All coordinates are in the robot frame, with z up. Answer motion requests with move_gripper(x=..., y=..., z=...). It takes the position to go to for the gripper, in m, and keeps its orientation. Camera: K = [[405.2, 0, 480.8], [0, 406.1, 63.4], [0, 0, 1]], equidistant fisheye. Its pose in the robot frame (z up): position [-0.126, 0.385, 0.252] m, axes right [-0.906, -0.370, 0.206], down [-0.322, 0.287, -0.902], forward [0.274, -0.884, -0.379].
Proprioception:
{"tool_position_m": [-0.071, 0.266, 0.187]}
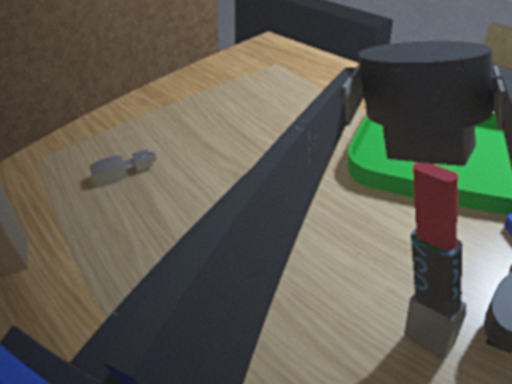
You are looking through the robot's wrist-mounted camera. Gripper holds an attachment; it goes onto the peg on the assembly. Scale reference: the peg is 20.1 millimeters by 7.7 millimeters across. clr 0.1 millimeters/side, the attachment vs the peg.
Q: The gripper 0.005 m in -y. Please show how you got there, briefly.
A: Now at [-0.071, 0.266, 0.187]
Move by [0.000, -0.005, 0.000]
x: -0.071 + 0.000 = -0.071
y: 0.266 - 0.005 = 0.261
z: 0.187 + 0.000 = 0.187
So: move_gripper(x=-0.071, y=0.261, z=0.187)
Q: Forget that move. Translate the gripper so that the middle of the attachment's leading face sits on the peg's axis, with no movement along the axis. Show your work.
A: Now at [-0.071, 0.266, 0.187]
Move by [0.003, -0.008, -0.001]
x: -0.071 + 0.003 = -0.068
y: 0.266 - 0.008 = 0.258
z: 0.187 - 0.001 = 0.186
So: move_gripper(x=-0.068, y=0.258, z=0.186)
